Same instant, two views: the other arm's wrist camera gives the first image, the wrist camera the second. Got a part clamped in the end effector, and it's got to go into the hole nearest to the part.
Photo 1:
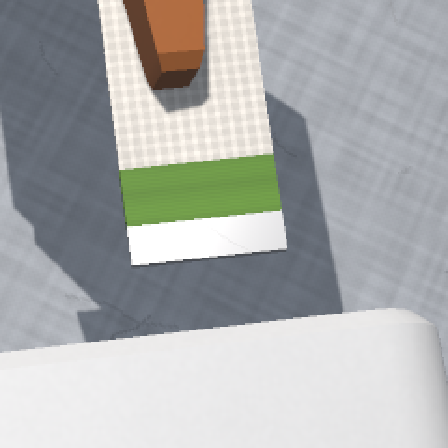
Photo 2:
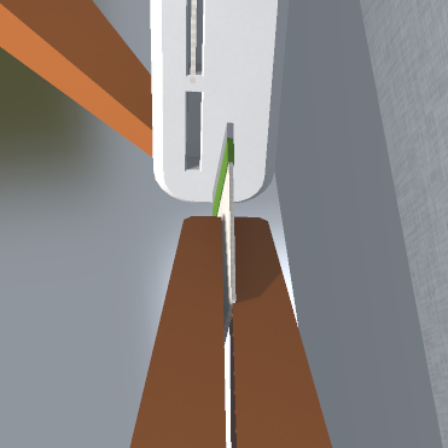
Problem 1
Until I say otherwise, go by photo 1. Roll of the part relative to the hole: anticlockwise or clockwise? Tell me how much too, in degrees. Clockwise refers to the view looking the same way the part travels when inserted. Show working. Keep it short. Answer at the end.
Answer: Across its tip, its midline runs from (131,266) to (286,250)
Matched to the hole, that would run from (132,264) to (284,252)
So it's rolled about 7° clockwise
Answer: clockwise, 7°

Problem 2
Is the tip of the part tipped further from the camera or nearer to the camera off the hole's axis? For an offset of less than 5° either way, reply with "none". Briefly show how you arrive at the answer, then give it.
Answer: Tip at (209,258)
10 mm back along its center line: (196,163)
If it were straight, that would be at (192,163)
The difference has a component of 0.3 px further from the camera
At about 3.09 px/mm, that's 0.3 / 3.09 = 0.1 mm
Its rear end leans asin(0.1 / 10) = 1° that way, so its tip points nearer to the camera
Answer: none

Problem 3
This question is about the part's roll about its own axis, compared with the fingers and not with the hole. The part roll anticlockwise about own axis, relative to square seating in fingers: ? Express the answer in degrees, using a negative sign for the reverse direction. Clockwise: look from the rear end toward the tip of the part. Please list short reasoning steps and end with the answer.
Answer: Across its tip, its midline runs from (131,266) to (286,250)
Square in the fingers, that would run from (132,264) to (284,252)
So it's rolled about 7° clockwise
Answer: -7

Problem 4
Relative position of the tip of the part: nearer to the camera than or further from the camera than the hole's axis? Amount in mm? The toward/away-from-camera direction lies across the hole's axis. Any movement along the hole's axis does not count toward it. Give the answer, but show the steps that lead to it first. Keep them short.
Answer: Photo 1: tip at (209,258), hole at (253,335)
Photo 2: tip at (222,159), hole at (193,132)
Let g be the gap along the axis, d the offset away from photo 1's camera, and s the offset to the right in photo 1
s ≈ -3.0 mm
In photo 1 it looks 8.4 mm out along the axis: 0.98 g - 0.19 d = 8.4
In photo 2 it looks 5.0 mm across the axis (right is positive): 0.96 d - 0.29 s = 5.0
Solving: g = 9.4 mm, d = 4.3 mm
Answer: further, 4.3 mm

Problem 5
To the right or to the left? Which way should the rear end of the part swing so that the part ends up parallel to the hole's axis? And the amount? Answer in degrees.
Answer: left, 2°

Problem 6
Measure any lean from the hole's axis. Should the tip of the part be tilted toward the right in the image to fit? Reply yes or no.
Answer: yes

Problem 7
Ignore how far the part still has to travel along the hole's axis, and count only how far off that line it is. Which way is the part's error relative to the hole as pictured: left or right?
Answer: Left

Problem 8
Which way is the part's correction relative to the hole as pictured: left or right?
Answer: Right
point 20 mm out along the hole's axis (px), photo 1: (219,138)
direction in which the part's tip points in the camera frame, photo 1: [0.11, 0.98, -0.16]
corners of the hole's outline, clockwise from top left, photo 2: (187,92), (201,93), (199,170), (186,170)
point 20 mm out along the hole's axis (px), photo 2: (191,206)
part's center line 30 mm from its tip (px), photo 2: (223,292)
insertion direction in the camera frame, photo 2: [0.01, -0.63, 0.78]
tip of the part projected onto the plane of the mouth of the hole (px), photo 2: (222,126)
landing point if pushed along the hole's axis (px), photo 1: (224,349)

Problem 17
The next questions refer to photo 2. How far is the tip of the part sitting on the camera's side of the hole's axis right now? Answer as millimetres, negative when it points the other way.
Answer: 1.5

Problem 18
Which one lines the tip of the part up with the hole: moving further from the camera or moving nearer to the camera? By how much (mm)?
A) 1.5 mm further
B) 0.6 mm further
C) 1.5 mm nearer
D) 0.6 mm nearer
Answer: A

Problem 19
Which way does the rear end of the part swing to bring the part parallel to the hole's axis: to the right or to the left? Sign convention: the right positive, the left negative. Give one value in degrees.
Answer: 0
